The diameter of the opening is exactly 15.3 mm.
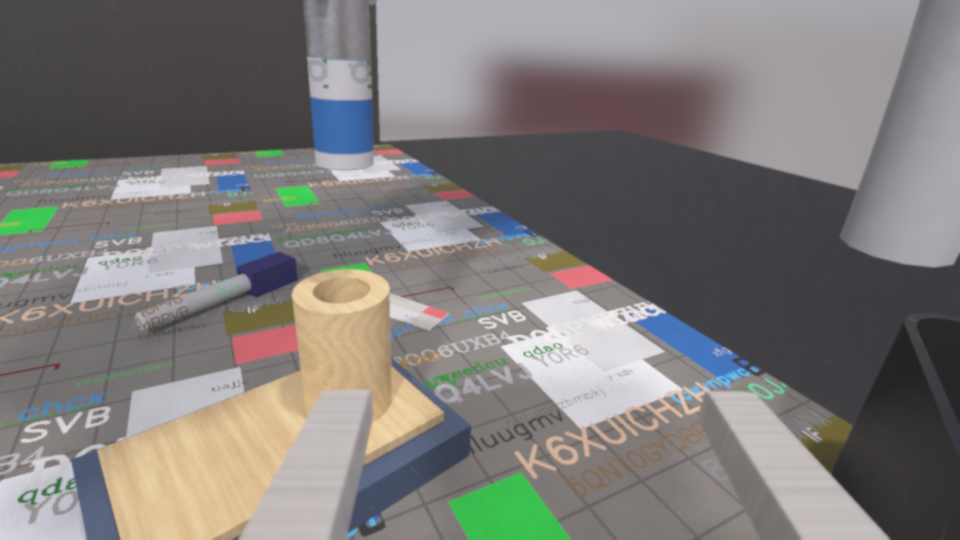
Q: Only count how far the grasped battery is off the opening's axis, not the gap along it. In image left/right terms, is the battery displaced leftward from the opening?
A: No

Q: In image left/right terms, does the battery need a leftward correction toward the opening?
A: Yes

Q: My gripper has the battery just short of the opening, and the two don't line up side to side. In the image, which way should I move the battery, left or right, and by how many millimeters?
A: Left, 3.0 mm

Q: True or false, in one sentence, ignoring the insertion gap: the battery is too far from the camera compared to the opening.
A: True, it is too far from the camera.

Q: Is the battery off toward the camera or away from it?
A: away
